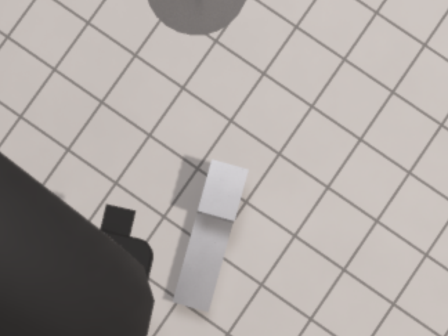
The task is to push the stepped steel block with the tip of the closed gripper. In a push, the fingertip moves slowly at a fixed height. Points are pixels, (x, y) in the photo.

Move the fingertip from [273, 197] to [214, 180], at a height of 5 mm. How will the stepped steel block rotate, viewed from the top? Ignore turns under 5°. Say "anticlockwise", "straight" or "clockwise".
anticlockwise
